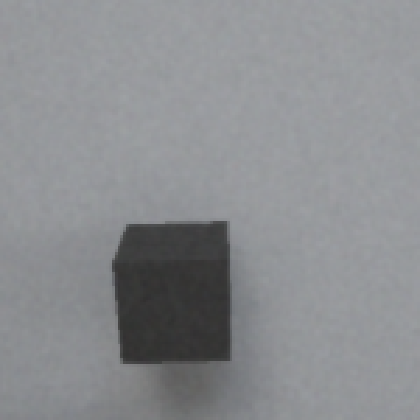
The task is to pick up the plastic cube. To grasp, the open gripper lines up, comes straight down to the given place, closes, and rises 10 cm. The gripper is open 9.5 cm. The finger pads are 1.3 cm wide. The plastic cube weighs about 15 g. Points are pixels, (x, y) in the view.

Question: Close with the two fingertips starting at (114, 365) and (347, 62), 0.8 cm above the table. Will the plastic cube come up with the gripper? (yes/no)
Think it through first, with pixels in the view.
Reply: Way in: clear.
The fingers overlap it by 1.7 cm from their tips.
Width at the pads: 3.4 cm
Once gripped, the pads press on it head-on.
Weight: about 15 g
Center of mass: (177, 290), 0.0 cm horizontally from the middle of where it's gripped
The pads can hold that.
Answer: yes
